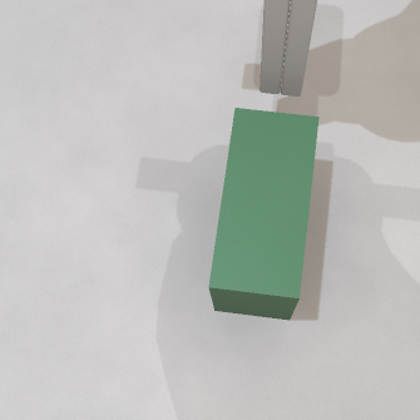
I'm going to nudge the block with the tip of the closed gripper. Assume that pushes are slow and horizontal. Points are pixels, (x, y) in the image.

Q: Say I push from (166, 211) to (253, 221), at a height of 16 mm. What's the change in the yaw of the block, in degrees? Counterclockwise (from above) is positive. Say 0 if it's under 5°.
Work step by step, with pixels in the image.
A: In the image, it goes mostly right.
The center of mass is at (263, 219).
The push's line passes through the center of mass.
Pushing right, through the center of mass, slides it with almost no turn.
Answer: 0
